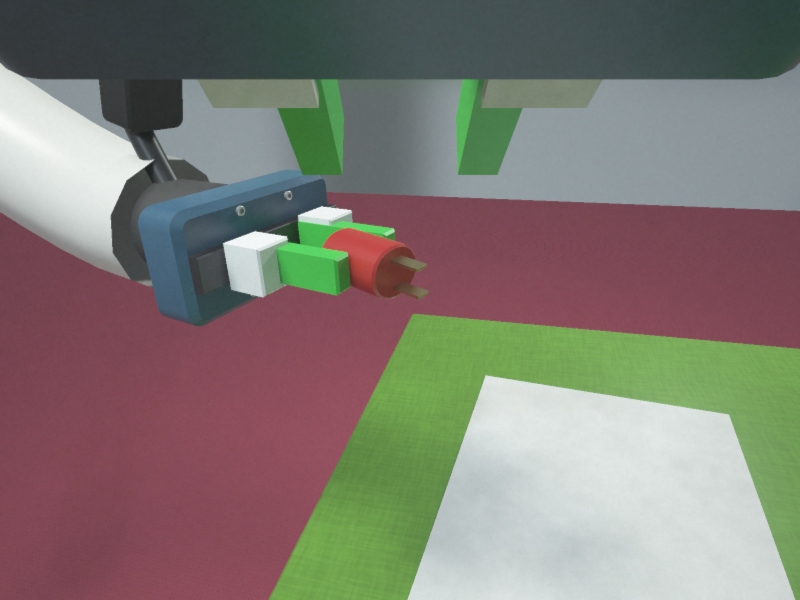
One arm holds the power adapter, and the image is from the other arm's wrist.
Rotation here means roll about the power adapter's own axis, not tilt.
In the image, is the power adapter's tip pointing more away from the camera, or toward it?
toward

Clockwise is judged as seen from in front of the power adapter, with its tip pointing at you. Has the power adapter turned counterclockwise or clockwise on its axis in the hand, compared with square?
counterclockwise

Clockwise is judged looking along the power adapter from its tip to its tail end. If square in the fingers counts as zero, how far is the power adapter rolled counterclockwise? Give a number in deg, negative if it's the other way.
5
